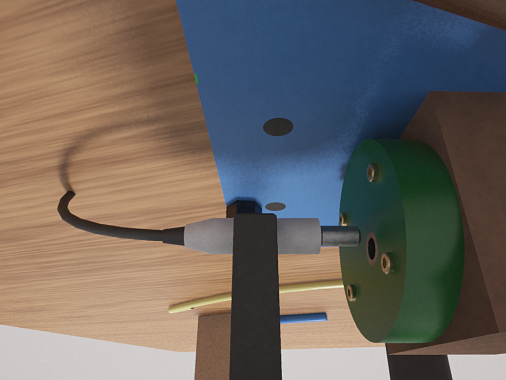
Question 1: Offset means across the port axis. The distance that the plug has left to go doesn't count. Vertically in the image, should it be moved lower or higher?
Lower
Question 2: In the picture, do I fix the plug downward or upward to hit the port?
Fix it downward in the picture.
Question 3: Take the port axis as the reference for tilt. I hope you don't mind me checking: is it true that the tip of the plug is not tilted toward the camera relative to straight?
No
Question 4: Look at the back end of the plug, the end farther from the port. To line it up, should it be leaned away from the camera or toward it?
Toward it
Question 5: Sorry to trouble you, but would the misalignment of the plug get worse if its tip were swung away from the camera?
No
